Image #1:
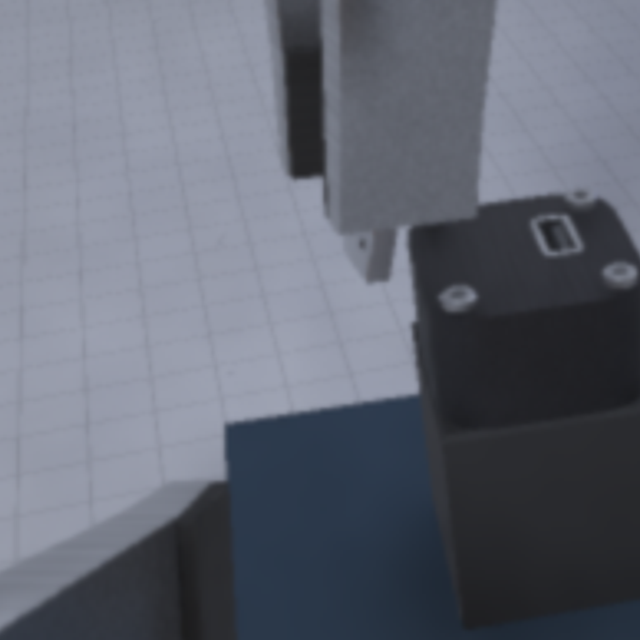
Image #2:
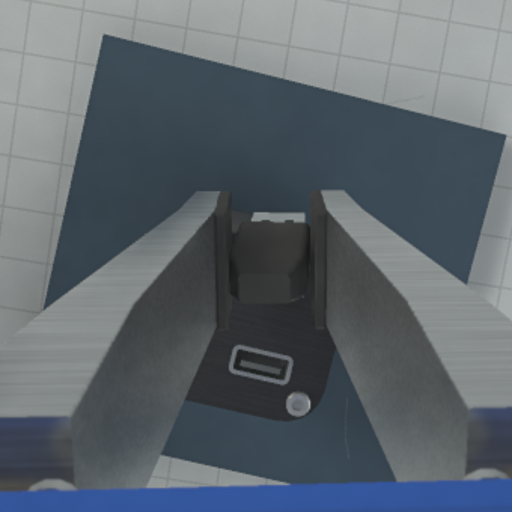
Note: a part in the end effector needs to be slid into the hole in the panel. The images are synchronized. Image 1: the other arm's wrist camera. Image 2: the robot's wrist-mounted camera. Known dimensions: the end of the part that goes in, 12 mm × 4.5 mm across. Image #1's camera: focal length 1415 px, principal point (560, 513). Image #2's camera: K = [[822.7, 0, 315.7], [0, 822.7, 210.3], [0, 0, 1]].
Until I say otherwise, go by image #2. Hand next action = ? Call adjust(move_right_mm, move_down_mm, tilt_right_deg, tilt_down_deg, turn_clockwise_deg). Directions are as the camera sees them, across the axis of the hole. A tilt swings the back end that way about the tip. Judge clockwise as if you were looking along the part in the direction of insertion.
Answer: adjust(-4.5, 34.1, 4, -15, 14)
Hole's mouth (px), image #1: (556, 234)
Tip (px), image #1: (365, 266)
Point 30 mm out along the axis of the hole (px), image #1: (547, 68)
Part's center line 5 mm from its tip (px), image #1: (369, 239)
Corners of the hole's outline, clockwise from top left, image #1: (535, 221), (562, 217), (577, 249), (549, 253)
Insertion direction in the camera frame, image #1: [0.04, 0.79, 0.62]
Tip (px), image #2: (279, 221)
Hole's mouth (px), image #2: (261, 364)
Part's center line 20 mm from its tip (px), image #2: (271, 256)
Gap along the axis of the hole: 1.1 mm
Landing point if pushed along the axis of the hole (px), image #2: (279, 221)
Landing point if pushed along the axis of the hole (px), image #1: (366, 271)
